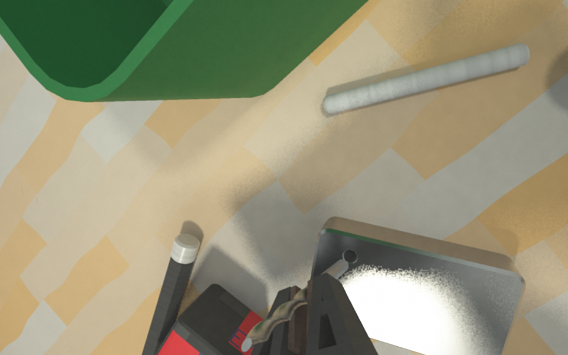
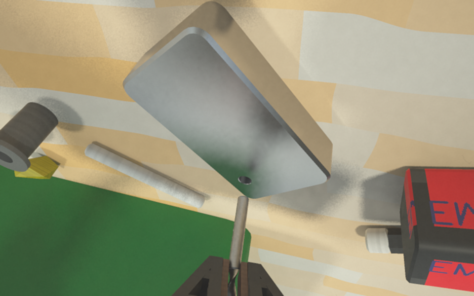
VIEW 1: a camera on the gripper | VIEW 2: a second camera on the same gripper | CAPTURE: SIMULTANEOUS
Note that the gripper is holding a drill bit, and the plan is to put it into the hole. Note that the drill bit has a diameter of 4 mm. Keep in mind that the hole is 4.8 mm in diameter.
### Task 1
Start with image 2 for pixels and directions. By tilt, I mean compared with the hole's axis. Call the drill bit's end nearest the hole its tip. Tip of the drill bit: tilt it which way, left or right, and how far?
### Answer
7° to the right

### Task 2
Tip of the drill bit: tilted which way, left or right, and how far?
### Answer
7° to the left

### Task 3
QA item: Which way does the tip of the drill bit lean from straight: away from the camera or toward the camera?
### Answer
The tip leans 11° toward the camera.

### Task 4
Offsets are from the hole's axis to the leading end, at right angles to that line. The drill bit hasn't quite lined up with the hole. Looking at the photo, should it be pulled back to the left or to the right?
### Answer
It should be pulled back to the left.

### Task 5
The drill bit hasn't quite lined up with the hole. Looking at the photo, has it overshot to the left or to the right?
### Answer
It has overshot to the right.
